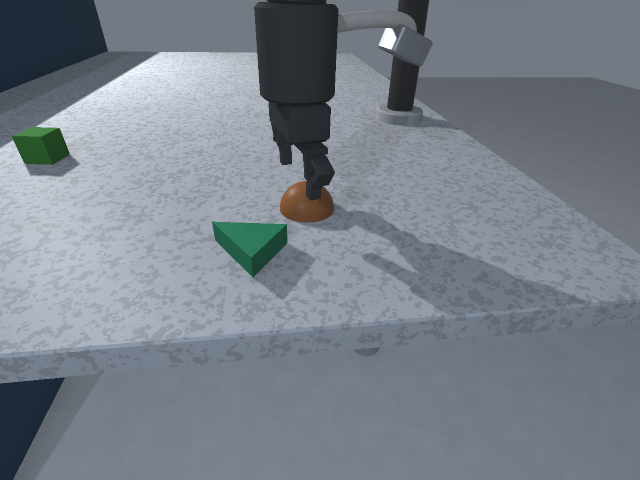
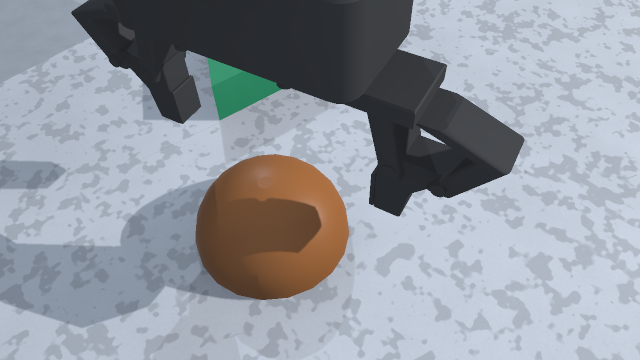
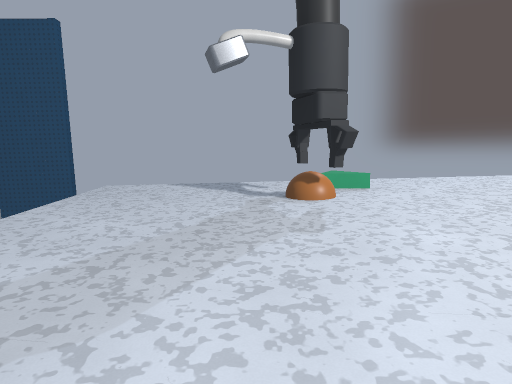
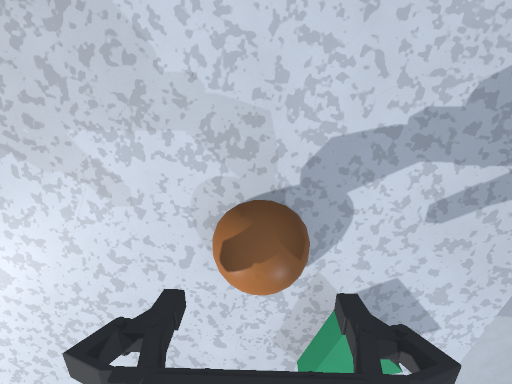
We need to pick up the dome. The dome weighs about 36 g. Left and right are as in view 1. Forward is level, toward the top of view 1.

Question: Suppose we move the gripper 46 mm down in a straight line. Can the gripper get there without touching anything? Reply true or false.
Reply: false
